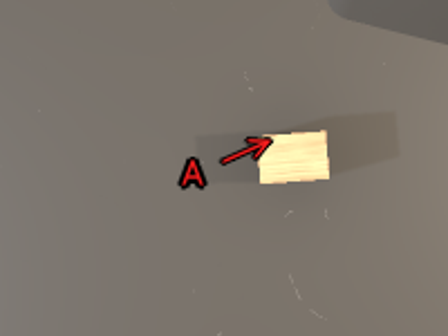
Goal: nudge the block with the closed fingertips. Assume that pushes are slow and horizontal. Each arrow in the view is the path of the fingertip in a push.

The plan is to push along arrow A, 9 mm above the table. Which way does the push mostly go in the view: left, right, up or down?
right

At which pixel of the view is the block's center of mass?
[292, 157]

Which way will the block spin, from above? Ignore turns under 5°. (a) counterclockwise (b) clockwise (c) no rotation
b
